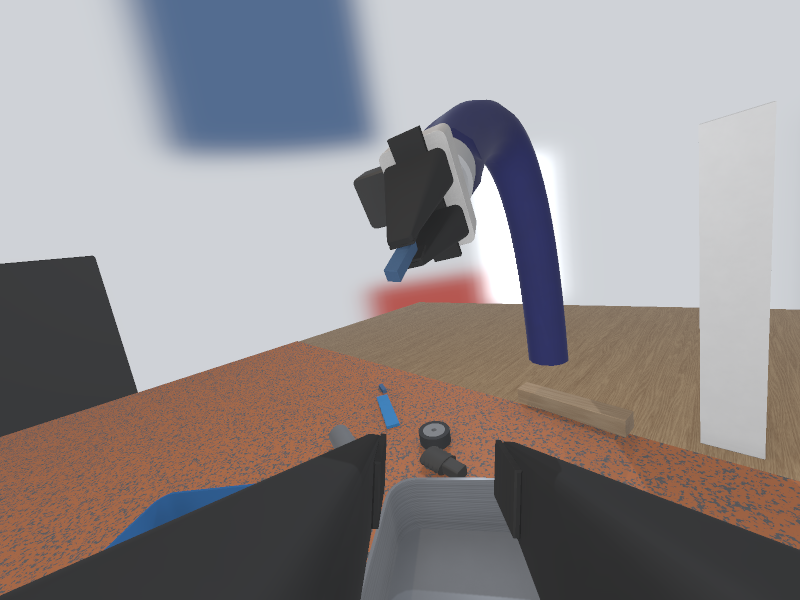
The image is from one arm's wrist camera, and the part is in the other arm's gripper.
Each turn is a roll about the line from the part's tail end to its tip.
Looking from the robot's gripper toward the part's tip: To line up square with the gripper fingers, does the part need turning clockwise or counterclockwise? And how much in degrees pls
Clockwise, 11 degrees
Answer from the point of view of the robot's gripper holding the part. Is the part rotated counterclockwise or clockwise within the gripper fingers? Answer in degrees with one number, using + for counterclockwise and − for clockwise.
11
